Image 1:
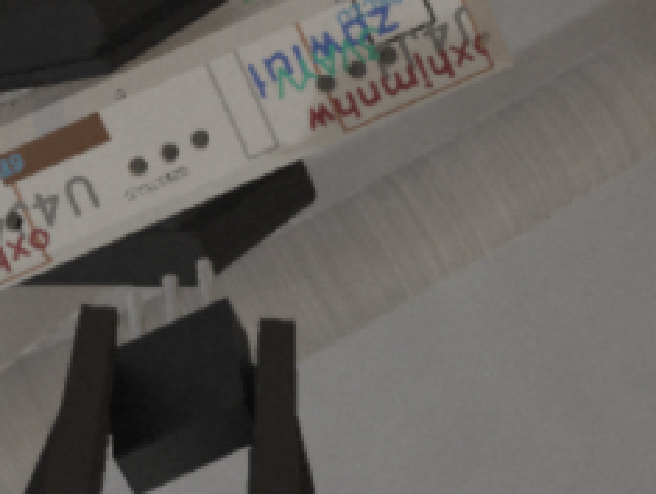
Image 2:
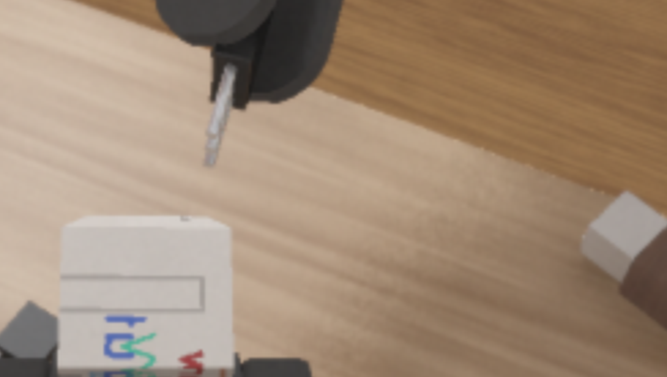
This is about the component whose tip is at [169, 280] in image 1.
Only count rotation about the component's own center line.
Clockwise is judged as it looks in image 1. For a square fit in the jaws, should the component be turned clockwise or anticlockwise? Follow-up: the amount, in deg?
Clockwise, 28°
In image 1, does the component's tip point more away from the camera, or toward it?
Away
